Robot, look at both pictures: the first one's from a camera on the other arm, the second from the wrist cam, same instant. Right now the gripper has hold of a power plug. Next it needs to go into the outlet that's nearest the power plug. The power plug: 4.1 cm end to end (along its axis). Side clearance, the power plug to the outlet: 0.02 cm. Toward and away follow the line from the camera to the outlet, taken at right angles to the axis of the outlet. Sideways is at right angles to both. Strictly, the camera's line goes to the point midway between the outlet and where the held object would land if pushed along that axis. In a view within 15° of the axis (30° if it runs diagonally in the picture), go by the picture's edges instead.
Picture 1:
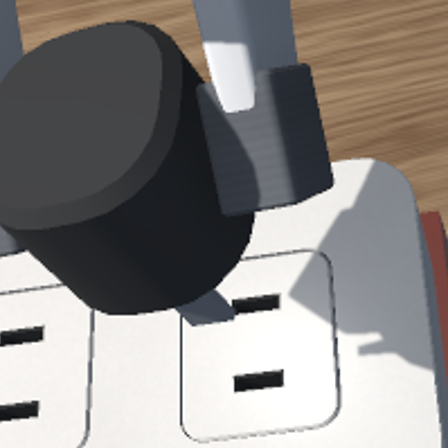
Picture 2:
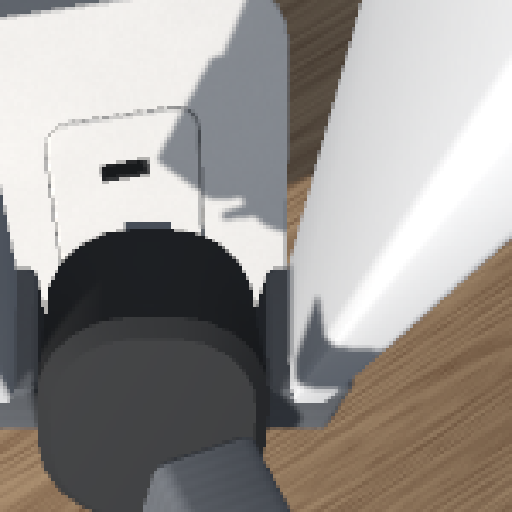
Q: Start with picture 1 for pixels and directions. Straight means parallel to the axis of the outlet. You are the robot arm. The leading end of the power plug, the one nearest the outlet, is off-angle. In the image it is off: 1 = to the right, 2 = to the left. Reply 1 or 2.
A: 1

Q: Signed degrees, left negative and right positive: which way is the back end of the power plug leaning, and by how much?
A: -9°

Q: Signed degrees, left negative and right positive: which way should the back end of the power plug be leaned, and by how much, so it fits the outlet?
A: +9°

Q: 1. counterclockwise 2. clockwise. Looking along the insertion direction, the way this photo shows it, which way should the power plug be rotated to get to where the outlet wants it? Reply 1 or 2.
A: 1

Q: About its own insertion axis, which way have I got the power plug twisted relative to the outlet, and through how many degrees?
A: Clockwise, through 5 degrees.

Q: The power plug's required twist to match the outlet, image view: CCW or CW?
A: CCW

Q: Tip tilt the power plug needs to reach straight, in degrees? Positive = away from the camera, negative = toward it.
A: +4°

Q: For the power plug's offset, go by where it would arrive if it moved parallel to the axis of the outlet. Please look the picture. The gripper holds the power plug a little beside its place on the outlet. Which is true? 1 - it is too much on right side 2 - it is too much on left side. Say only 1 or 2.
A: 2

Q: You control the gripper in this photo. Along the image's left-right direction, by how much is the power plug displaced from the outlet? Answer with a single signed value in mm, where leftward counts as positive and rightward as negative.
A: +1.0 mm
